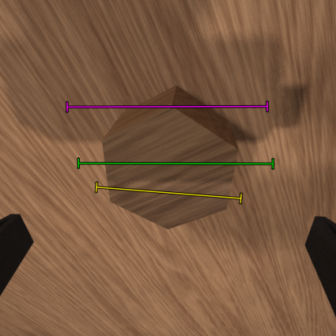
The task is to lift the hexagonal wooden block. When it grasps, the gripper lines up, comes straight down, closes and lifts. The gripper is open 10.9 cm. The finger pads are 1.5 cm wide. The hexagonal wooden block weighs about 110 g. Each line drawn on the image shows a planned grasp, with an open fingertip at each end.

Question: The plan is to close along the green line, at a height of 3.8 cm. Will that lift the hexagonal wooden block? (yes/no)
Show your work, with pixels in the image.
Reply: Open fingertips: [78, 163] and [272, 163]
Way in: clear.
The fingers overlap it by 0.4 cm from their tips.
Width at the pads: 7.1 cm
Once gripped, the pads press on it head-on.
Weight: about 110 g
Center of mass: [172, 159], 0.7 cm horizontally from the middle of where it's gripped
The pads can hold that.
Answer: yes
